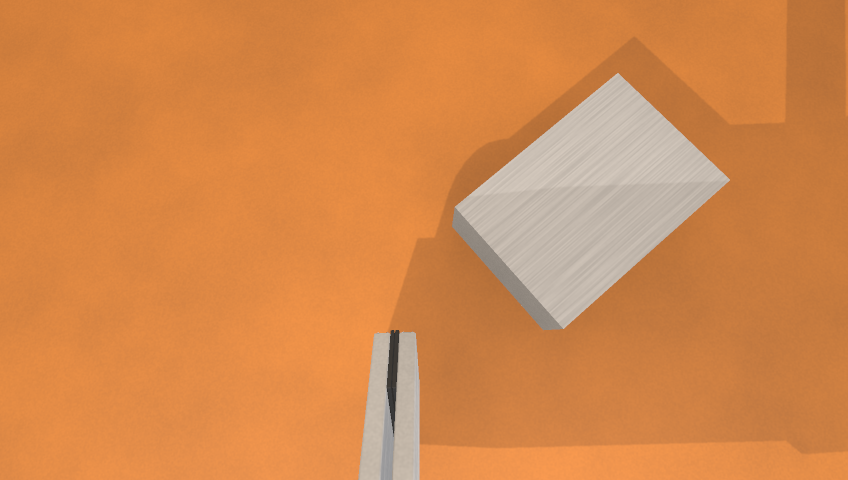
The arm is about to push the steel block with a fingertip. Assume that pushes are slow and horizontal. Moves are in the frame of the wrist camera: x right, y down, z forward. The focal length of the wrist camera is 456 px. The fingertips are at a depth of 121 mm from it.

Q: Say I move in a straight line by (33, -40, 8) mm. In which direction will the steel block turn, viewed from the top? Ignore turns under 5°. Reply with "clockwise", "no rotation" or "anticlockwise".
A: clockwise
